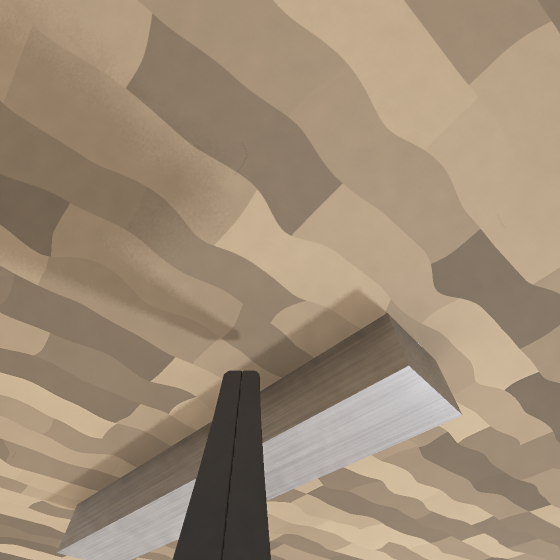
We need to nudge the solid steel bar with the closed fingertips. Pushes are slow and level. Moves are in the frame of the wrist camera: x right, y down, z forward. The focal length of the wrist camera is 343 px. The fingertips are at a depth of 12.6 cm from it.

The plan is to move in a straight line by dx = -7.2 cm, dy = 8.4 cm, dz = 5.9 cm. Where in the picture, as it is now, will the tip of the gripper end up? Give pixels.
(119, 500)

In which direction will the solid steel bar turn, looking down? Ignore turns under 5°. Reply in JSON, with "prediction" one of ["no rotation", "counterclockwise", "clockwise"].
{"prediction": "no rotation"}
